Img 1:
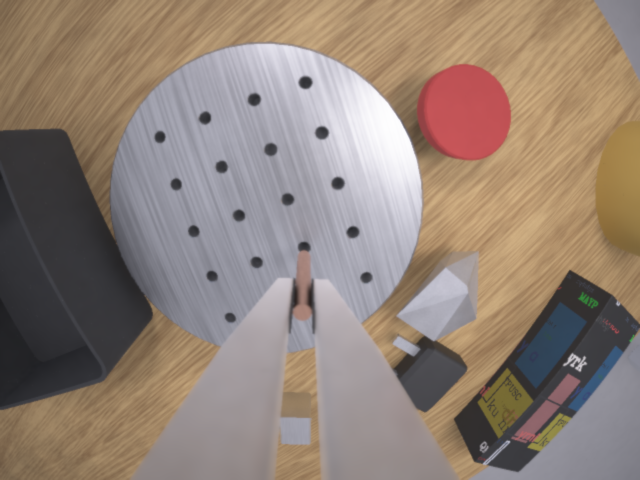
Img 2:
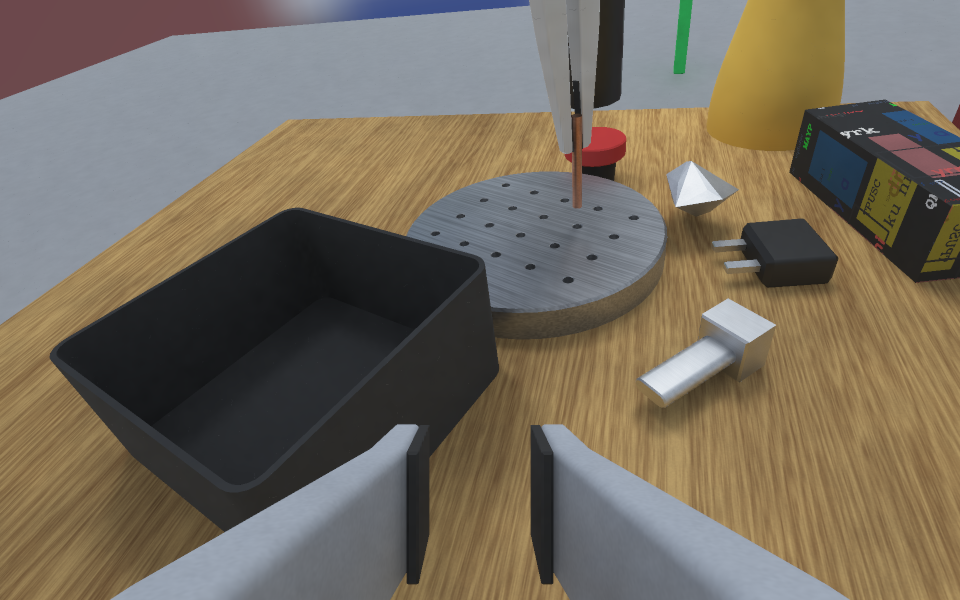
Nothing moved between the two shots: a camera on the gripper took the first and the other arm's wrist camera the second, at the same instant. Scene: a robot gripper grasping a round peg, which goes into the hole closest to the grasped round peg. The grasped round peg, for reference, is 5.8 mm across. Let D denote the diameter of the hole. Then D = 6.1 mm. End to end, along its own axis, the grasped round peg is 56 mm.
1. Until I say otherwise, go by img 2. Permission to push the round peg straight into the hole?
Yes. It's lined up and straight, so push it straight in.
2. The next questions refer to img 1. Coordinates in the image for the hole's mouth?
(304,247)
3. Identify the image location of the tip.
(303,256)
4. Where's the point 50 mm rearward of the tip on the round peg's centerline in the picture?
(302,304)
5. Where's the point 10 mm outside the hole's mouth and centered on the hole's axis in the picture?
(303,254)
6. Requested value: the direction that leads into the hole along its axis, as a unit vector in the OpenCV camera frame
[-0.02, -0.26, 0.97]
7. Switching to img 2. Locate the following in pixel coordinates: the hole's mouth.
(577,226)
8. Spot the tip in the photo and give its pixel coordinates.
(577,206)
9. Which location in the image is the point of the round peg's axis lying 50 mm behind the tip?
(576,126)
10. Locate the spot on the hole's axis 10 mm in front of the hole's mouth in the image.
(577,211)
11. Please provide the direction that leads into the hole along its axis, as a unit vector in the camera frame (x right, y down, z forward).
[0.12, 0.78, 0.61]
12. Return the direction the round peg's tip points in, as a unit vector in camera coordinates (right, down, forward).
[0.12, 0.78, 0.61]
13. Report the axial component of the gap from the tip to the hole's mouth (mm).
13.8 mm
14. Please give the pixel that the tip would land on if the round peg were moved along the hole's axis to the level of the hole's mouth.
(577,225)
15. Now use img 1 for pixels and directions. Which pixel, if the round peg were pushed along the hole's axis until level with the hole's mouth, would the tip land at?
(304,247)
